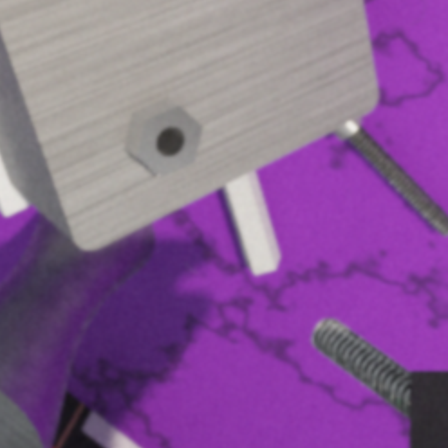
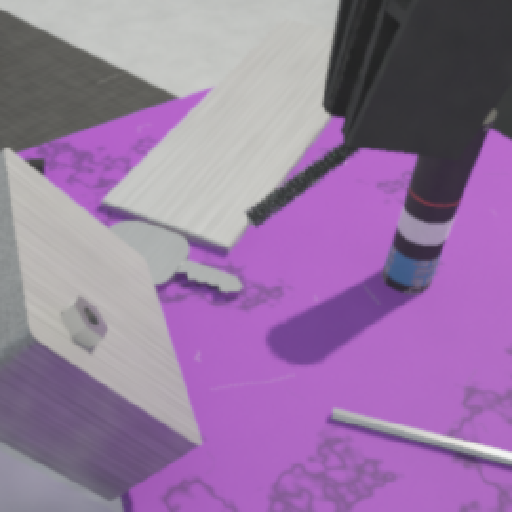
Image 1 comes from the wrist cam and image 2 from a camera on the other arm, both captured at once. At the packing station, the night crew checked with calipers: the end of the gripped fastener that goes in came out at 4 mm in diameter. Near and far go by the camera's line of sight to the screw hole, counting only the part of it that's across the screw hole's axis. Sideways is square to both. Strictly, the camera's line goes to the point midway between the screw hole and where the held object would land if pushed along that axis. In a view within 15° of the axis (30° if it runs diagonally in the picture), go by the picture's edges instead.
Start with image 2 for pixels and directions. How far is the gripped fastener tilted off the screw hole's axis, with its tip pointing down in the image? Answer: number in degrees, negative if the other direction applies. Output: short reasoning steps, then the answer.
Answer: Tip at (250, 220)
20 mm back along its center line: (348, 148)
If it were straight, that would be at (348, 148)
The difference has a component of 0.0 px up in the image
At about 6.05 px/mm, that's 0.0 / 6.05 = 0.0 mm
Its back end leans asin(0.0 / 20) = 0° that way
=> 0

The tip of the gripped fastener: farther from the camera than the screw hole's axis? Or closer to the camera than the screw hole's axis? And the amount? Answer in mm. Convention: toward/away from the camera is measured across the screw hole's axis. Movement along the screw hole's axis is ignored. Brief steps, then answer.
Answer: Image 2: tip at (250, 220), screw hole at (91, 316)
Image 1: tip at (324, 333), screw hole at (170, 141)
Let g be the gap along the axis, d the offset away from image 2's camera, and s the offset downward in image 2
s ≈ 3.3 mm
In image 2 it looks 32.3 mm out along the axis: 0.92 g + 0.38 d = 32.3
In image 1 it looks 9.5 mm across the axis (down is positive): -0.98 d - 0.2 s = 9.5
Solving: g = 39.4 mm, d = -10.4 mm
=> Closer, 10.4 mm

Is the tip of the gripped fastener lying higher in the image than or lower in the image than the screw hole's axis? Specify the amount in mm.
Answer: Lower, 3.3 mm

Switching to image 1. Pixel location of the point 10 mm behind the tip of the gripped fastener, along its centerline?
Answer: (380, 374)

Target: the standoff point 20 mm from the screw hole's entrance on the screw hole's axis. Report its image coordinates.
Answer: (246, 187)

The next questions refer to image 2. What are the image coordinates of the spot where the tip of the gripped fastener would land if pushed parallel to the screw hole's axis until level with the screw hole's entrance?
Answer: (84, 342)

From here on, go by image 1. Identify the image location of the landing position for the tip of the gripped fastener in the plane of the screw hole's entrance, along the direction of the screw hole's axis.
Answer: (161, 215)
